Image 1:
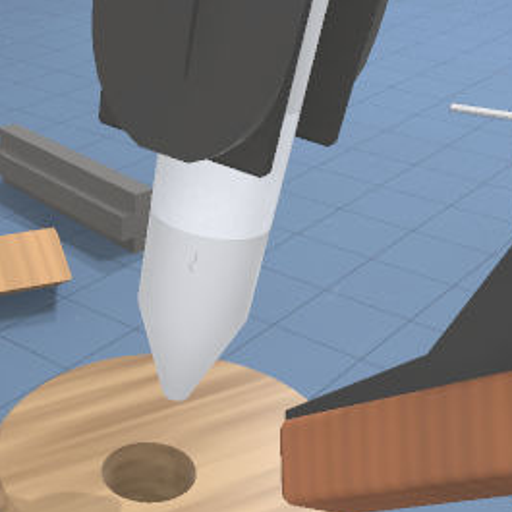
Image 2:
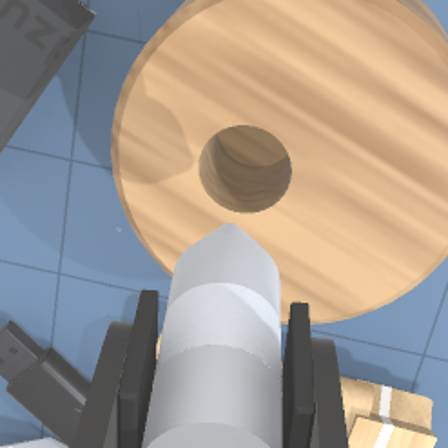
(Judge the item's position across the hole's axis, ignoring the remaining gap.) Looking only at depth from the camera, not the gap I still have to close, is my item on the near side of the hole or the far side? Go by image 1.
It's on the near side.

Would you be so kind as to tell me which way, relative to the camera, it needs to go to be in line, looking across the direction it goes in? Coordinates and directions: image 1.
Away from the camera

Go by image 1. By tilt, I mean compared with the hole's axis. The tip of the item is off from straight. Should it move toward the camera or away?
away

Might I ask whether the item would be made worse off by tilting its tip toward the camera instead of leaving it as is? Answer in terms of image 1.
Yes

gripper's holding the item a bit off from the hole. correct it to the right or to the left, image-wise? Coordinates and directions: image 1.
to the left

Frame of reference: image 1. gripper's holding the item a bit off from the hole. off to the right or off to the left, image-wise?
to the right

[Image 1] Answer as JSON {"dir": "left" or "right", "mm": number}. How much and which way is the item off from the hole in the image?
{"dir": "right", "mm": 3.9}

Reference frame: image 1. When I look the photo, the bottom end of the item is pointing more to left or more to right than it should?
left

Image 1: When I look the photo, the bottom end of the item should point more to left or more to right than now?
right

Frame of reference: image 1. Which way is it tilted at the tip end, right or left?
left
